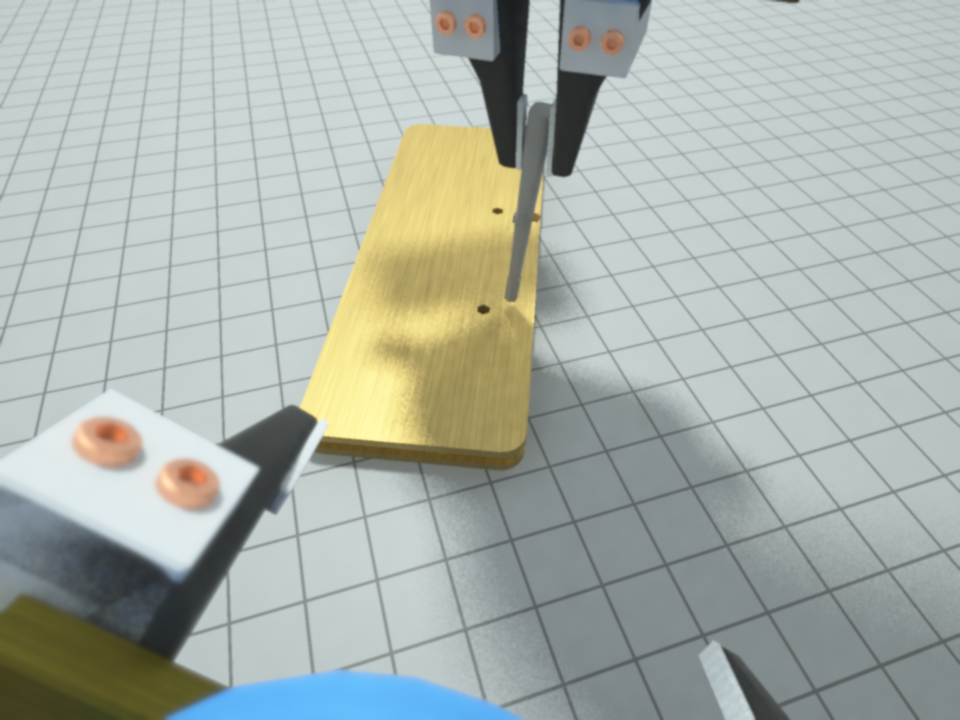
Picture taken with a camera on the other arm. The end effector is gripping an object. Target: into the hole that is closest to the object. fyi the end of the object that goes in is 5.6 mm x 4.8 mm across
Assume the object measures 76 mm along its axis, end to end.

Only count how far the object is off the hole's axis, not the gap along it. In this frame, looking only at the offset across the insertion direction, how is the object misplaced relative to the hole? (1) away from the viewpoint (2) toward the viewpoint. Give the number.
1
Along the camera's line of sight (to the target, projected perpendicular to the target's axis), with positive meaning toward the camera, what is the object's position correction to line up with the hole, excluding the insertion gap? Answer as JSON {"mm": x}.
{"mm": 1.7}
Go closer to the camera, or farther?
Closer.
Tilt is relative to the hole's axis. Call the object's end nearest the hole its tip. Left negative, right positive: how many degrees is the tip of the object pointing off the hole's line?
-4.6°
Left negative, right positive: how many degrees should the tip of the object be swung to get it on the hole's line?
4.6°
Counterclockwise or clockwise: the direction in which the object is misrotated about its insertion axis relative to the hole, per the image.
clockwise
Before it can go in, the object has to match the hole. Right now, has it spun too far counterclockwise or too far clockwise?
clockwise
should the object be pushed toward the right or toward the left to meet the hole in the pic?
toward the left
